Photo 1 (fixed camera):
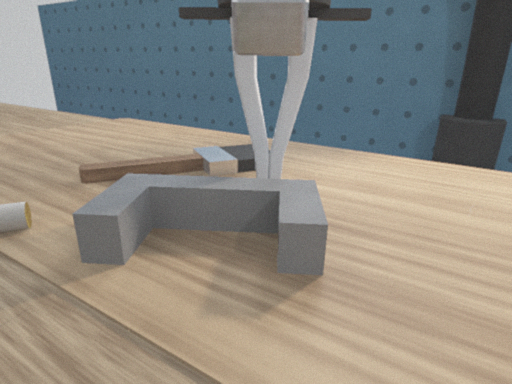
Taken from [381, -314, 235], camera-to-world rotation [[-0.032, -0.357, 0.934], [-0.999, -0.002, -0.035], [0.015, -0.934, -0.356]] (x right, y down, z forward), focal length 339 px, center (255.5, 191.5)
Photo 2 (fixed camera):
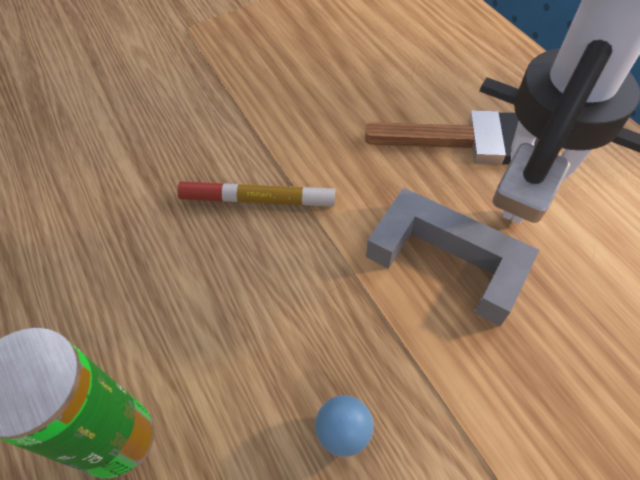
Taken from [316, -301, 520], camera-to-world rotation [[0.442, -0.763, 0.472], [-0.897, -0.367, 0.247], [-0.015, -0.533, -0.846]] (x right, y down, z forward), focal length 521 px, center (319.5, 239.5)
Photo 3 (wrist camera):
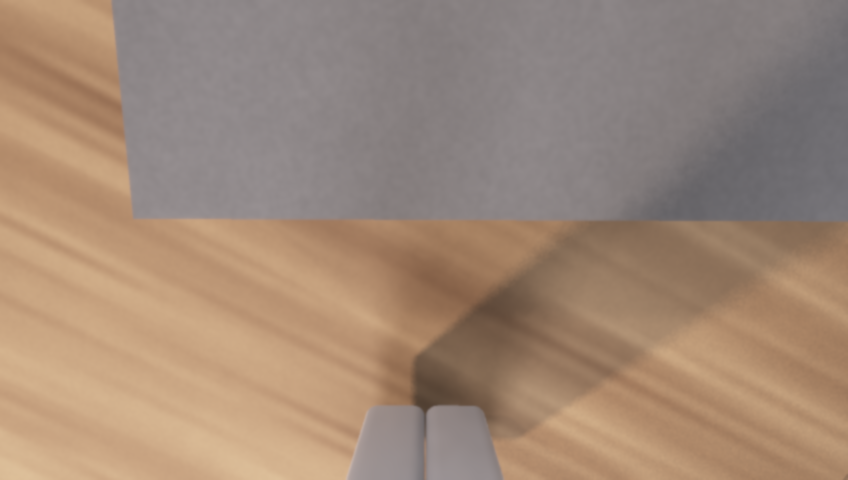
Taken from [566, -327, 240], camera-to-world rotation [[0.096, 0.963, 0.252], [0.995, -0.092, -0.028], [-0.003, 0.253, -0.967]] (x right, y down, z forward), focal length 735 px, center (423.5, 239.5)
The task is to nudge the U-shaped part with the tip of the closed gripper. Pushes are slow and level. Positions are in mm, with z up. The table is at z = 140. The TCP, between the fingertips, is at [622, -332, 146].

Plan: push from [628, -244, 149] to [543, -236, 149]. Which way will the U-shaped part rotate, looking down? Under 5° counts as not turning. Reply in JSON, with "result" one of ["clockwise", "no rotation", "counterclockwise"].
{"result": "counterclockwise"}
